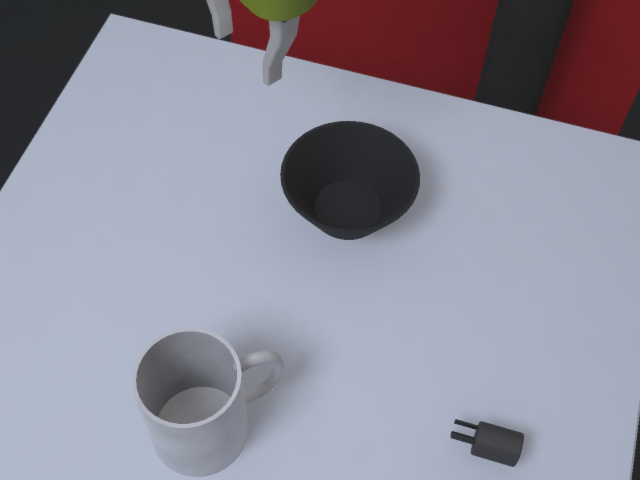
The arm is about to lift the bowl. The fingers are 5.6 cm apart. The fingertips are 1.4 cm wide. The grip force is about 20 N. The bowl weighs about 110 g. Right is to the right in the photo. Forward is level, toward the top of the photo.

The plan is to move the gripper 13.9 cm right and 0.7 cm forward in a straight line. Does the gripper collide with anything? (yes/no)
no
